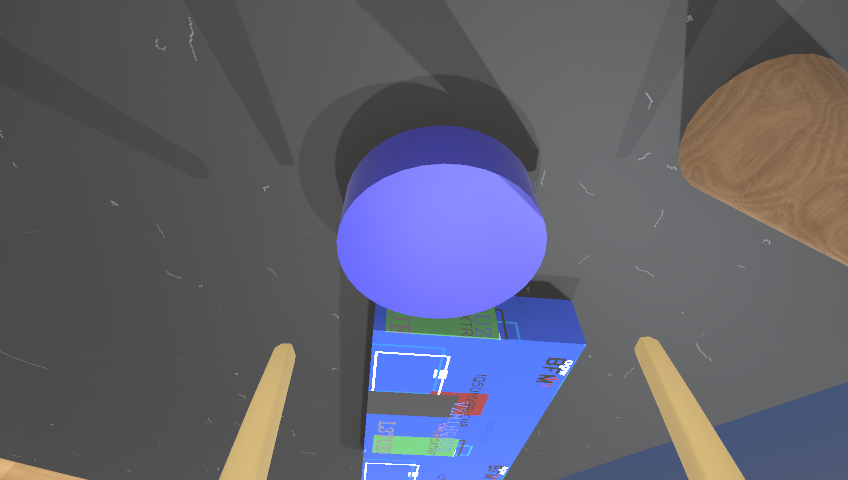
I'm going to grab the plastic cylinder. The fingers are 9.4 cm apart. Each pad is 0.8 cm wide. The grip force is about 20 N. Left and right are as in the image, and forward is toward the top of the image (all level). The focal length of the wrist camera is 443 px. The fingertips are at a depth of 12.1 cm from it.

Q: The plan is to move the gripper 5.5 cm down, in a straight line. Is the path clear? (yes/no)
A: no
